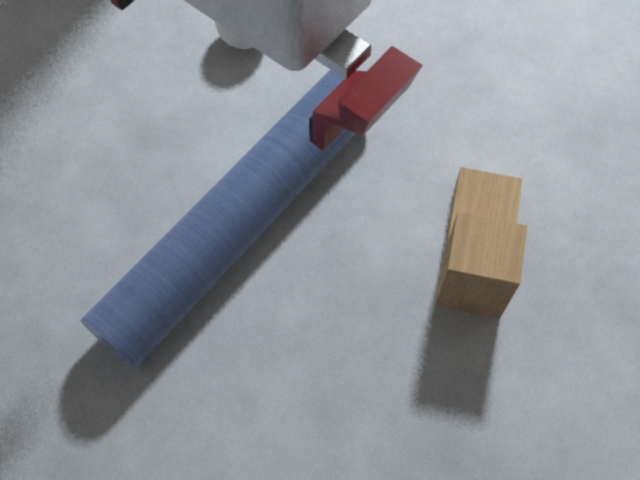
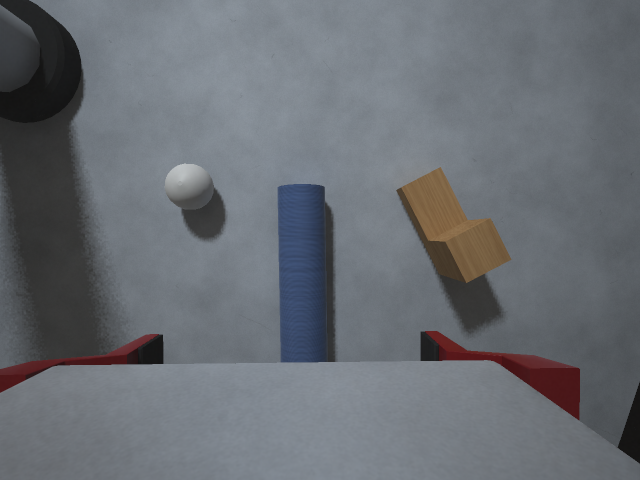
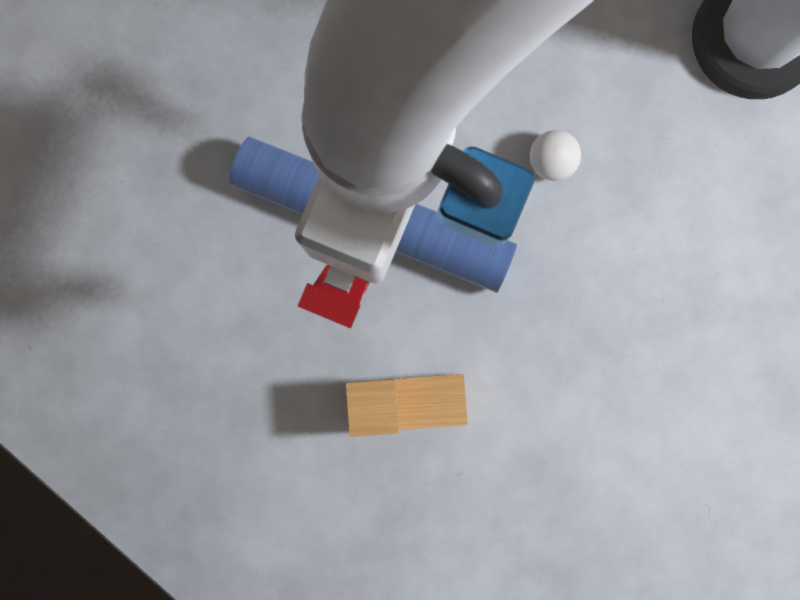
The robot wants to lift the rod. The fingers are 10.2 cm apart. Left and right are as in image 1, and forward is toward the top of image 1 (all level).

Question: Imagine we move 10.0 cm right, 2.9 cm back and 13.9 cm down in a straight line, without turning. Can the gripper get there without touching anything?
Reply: No.
